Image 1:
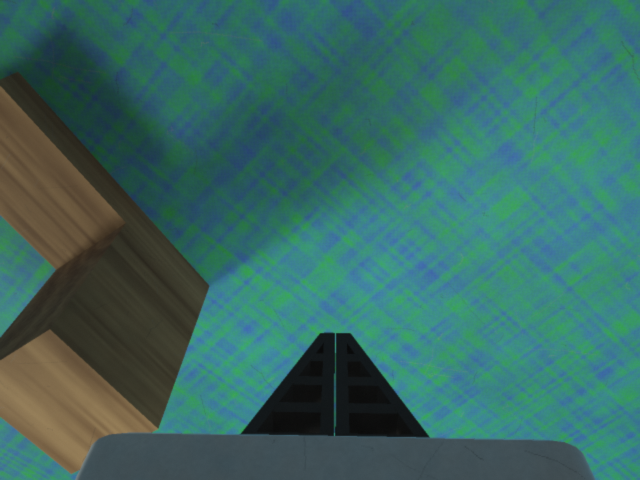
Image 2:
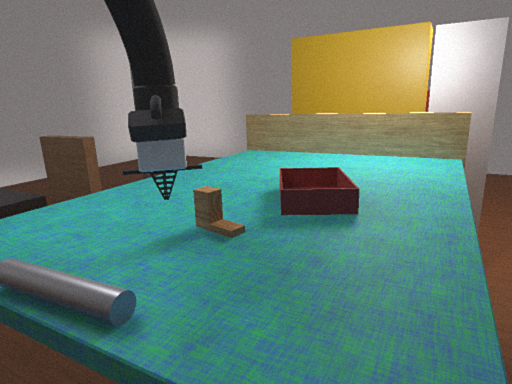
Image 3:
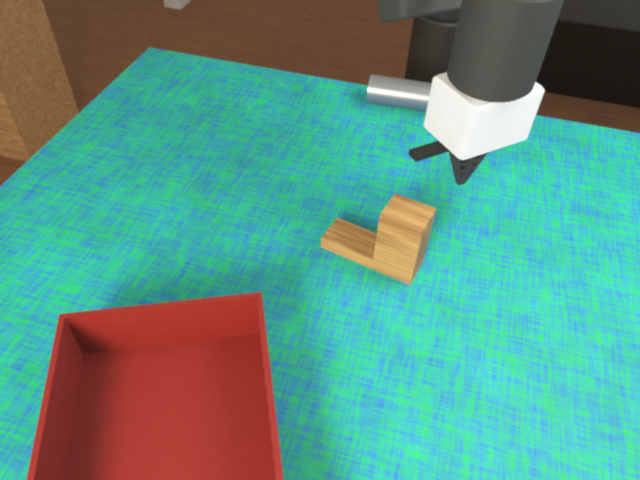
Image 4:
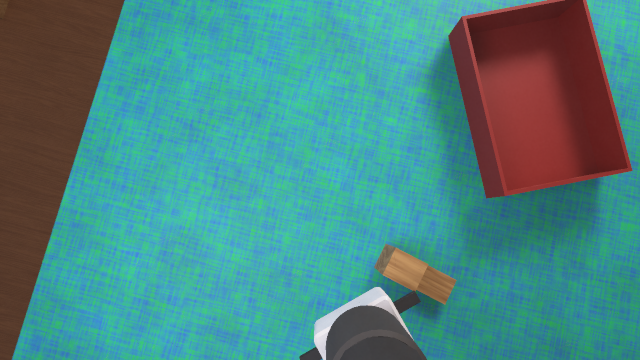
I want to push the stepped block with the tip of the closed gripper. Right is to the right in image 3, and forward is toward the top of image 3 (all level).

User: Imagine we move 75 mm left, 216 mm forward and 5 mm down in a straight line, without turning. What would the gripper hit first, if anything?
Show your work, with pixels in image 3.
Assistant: Path of the gripper's tip: (460, 183) to (363, 65)
Height above the table: 60 mm to 55 mm
Nothing is in the way.
Answer: Nothing
